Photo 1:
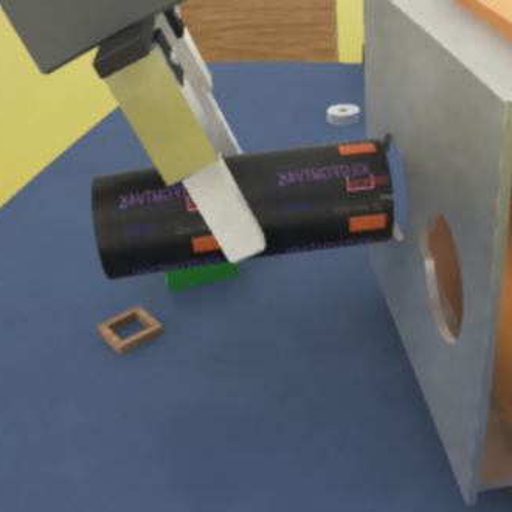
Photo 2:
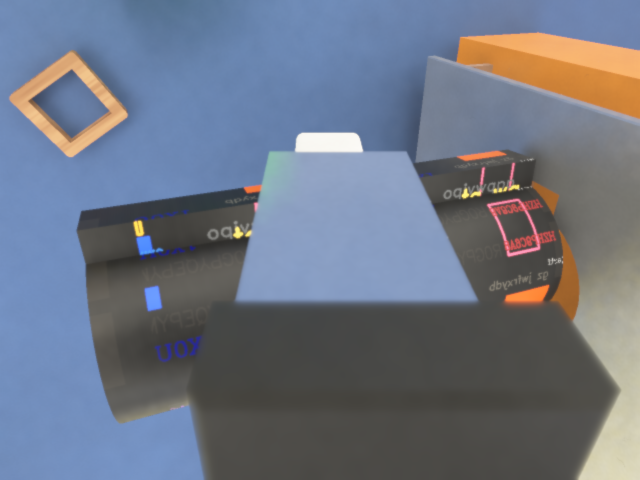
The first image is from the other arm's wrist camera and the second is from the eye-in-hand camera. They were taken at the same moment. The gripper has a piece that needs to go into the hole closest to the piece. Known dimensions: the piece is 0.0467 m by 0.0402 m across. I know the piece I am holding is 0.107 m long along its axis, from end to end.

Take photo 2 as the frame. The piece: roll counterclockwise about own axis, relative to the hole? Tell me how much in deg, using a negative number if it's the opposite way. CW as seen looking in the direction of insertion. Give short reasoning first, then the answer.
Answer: Across its leading end, its midline runs from (495, 311) to (519, 166)
Matched to the hole, that would run from (490, 307) to (525, 168)
So it's rolled about 5° counterclockwise
Final answer: 5

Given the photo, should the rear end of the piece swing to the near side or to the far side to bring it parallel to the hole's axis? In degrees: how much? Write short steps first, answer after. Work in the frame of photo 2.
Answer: If it were straight, the piece would be seen about 51° from end-on
It's seen about 51° from end-on
Its rear end leans 51 - 51 = 0°
Final answer: 0°

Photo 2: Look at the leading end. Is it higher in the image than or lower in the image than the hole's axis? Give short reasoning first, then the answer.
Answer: Leading end at (506, 244), hole at (519, 271)
Gap along the axis ≈ 2.7 mm
Pushed straight in, it lands at (514, 242)
Its miss has a component of 29.4 px toward the top of the picture
Scale that way ≈ 3.49 px/mm
Offset = 29.4 / 3.49 = 8.4 mm
Final answer: Higher

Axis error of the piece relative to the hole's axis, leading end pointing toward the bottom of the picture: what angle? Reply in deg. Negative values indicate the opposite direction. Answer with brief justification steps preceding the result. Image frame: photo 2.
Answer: Leading end at (506, 244)
50 mm back along its center line: (346, 278)
If it were straight, that would be at (346, 278)
The difference has a component of 0.0 px toward the top of the picture
At about 3.91 px/mm, that's 0.0 / 3.91 = 0.0 mm
Its rear end leans asin(0.0 / 50) = 0° that way
Final answer: 0
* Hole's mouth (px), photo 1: (393, 186)
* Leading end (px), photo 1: (382, 190)
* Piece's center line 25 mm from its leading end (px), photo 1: (317, 197)
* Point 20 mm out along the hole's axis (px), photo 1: (340, 192)
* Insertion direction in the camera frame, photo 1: [0.98, -0.14, 0.11]
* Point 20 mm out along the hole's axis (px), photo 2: (460, 285)
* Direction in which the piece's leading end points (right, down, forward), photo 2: [0.94, -0.17, 0.29]
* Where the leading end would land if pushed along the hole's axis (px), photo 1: (388, 189)

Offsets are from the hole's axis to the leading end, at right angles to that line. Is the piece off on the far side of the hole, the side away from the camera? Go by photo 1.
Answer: Yes
